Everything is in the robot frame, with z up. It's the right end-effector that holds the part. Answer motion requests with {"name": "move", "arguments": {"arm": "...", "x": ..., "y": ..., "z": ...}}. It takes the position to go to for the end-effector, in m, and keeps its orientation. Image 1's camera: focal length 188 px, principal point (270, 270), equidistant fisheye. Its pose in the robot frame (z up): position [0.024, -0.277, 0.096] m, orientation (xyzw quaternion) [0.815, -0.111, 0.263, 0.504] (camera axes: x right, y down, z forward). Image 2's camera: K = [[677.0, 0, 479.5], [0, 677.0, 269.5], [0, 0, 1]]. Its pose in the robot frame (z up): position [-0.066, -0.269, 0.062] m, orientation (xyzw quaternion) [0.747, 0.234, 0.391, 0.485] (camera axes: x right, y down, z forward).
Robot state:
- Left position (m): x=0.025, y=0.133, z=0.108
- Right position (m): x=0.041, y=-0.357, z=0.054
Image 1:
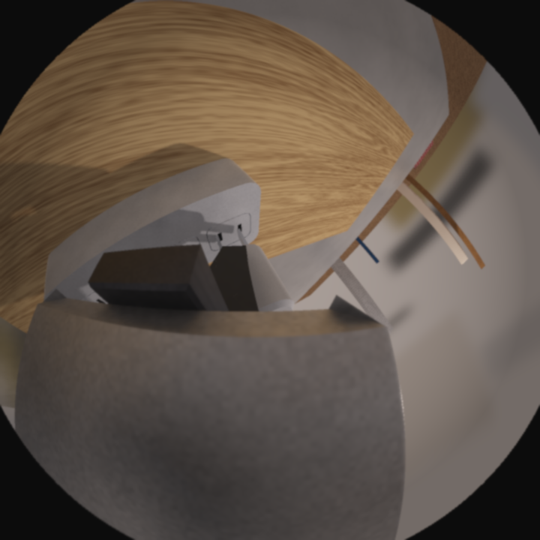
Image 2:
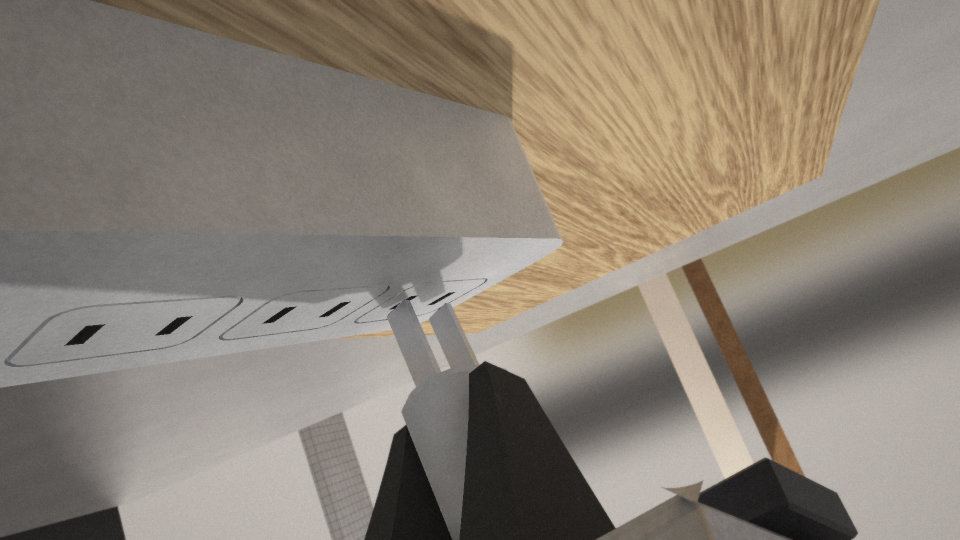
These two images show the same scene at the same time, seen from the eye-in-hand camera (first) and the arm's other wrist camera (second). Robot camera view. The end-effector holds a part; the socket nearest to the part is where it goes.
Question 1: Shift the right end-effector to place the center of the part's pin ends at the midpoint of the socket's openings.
{"name": "move", "arguments": {"arm": "right", "x": 0.043, "y": -0.357, "z": 0.052}}
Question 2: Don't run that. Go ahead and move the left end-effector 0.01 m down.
{"name": "move", "arguments": {"arm": "left", "x": 0.025, "y": 0.133, "z": 0.098}}
